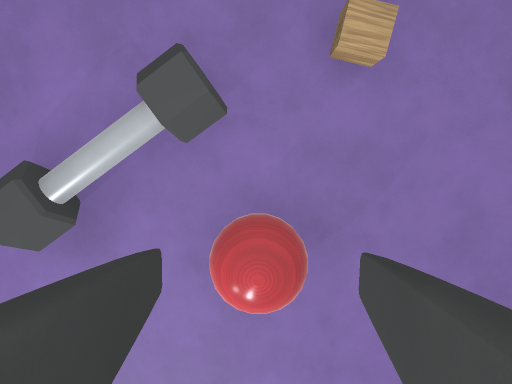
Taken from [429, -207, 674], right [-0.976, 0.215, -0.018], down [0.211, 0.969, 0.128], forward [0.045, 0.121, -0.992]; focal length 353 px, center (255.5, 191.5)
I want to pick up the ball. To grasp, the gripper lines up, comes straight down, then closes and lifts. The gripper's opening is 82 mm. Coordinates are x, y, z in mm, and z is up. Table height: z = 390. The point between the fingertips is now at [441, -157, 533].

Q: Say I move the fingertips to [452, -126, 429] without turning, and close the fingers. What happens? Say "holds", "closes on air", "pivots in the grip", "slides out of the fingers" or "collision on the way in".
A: holds

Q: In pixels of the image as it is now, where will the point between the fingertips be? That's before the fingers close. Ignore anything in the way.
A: [255, 264]

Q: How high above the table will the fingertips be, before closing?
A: 39 mm

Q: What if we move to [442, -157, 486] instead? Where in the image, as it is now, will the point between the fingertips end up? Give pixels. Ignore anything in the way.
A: [258, 242]

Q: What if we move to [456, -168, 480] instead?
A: [229, 225]

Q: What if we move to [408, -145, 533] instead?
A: [344, 283]

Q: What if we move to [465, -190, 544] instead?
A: [177, 211]
